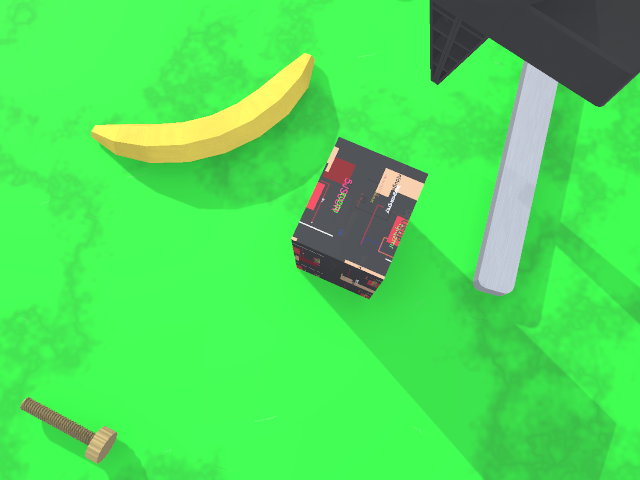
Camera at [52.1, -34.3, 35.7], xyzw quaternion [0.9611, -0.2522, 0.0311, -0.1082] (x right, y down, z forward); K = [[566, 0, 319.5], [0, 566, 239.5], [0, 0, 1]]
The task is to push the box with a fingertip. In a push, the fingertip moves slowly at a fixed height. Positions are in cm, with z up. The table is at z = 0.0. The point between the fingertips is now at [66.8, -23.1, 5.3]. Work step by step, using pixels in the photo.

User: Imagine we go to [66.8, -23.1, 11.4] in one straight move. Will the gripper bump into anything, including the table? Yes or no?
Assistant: Path of the gripper's tip: [440, 75] to [466, 12]
Height above the table: 5.3 cm to 11.4 cm
Nothing is in the way.
Answer: No
